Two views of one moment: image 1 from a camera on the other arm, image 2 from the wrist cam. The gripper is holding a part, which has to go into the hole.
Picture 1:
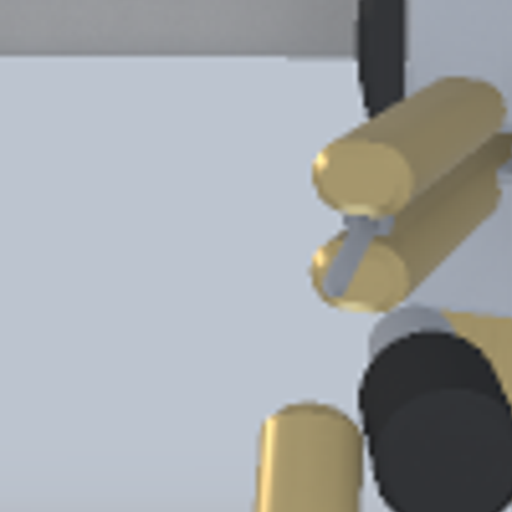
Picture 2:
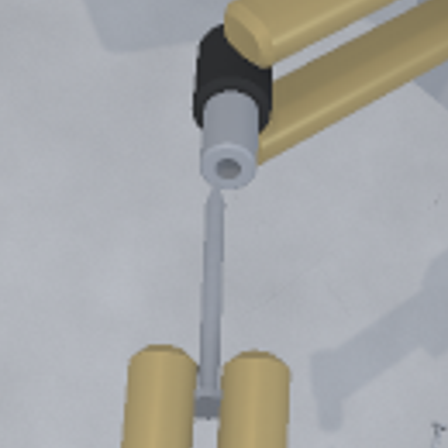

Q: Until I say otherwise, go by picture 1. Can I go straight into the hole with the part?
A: No. Swing the part's back end 10.1° left and 4.7° to the near side, pivoting on its leading end. Move the part 5 mm right and 3 mm to the far side. Then guide it straight in.
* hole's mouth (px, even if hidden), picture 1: [412, 347]
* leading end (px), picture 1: [329, 295]
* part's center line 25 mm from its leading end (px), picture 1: [365, 226]
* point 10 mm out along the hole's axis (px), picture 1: [399, 308]
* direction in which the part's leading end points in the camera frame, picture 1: [-0.02, 0.35, -0.94]
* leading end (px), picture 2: [216, 181]
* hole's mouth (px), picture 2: [227, 169]
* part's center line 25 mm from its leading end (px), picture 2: [208, 379]
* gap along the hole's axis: 9 mm
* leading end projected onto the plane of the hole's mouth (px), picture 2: [220, 129]
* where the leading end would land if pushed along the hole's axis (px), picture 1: [337, 331]

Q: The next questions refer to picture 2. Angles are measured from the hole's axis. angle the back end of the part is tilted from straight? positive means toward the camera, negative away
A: -11.0°

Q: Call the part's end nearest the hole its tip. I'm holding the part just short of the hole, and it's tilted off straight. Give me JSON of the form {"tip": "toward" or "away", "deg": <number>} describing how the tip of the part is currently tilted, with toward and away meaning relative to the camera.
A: {"tip": "toward", "deg": 11.0}

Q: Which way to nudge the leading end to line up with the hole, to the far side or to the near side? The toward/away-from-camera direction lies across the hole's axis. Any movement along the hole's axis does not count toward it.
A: far side

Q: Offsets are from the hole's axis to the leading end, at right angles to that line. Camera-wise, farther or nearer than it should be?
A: Nearer
